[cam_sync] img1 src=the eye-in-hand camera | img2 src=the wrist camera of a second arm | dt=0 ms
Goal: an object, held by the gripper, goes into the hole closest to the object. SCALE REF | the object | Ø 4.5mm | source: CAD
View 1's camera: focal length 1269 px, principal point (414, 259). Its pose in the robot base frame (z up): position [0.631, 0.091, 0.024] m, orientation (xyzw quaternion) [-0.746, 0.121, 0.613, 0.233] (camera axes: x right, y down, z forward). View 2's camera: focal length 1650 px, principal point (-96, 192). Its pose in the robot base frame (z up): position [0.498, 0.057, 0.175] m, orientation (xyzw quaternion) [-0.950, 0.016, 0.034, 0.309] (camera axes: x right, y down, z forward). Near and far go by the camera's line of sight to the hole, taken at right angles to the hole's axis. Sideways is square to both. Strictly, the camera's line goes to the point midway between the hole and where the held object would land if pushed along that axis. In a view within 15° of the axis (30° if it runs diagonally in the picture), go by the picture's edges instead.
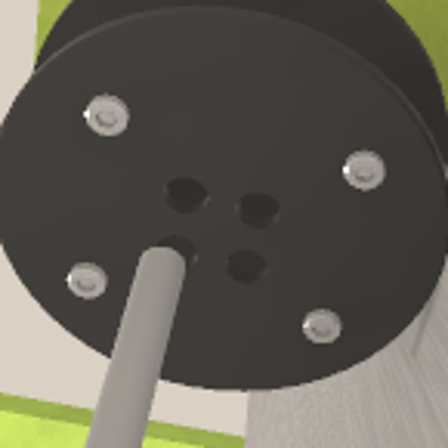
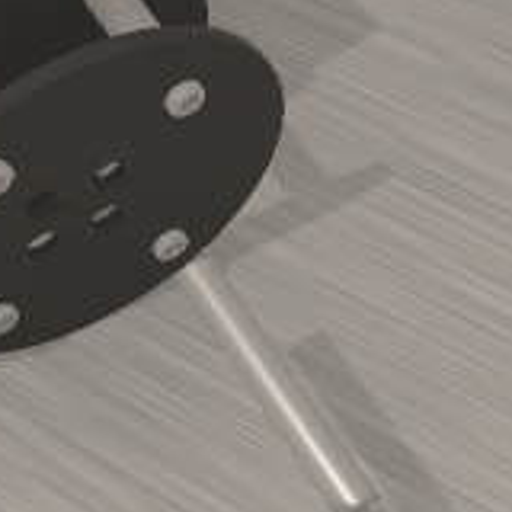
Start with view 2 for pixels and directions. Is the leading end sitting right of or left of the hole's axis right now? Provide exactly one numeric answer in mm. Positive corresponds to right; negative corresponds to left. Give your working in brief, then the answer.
Leading end at (193, 269), hole at (109, 177)
Gap along the axis ≈ 14.5 mm
Pushed straight in, it lands at (124, 169)
Its miss has a component of 17.2 px right
Scale that way ≈ 9.3 px/mm
Offset = 17.2 / 9.3 = 1.8 mm
So: 1.8
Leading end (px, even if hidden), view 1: (163, 262)
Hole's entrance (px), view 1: (186, 195)
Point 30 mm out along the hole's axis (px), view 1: (136, 382)
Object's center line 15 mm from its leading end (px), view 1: (135, 363)
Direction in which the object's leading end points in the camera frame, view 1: [0.01, -0.60, 0.80]
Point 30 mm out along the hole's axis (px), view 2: (258, 395)
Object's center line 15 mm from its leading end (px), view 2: (272, 383)
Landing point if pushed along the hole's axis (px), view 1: (185, 181)
